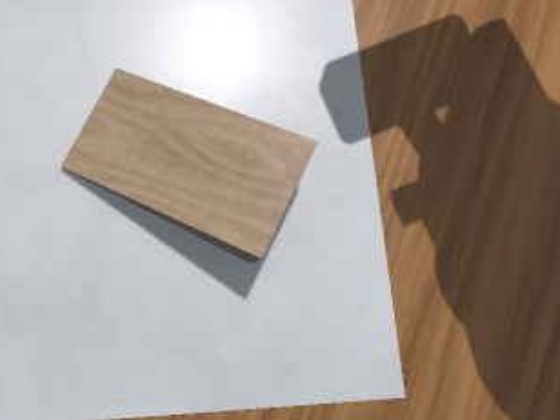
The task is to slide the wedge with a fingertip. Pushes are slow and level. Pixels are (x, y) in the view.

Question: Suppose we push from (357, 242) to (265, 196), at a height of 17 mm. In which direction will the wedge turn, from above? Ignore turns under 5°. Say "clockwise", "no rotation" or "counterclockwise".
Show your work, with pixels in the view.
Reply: In the view, it goes mostly left.
The center of mass is at (208, 171). Projected to the push's height, it's at (209, 167).
The push's line passes through the center of mass.
Pushing left, through the center of mass, slides it with almost no turn.
Answer: no rotation
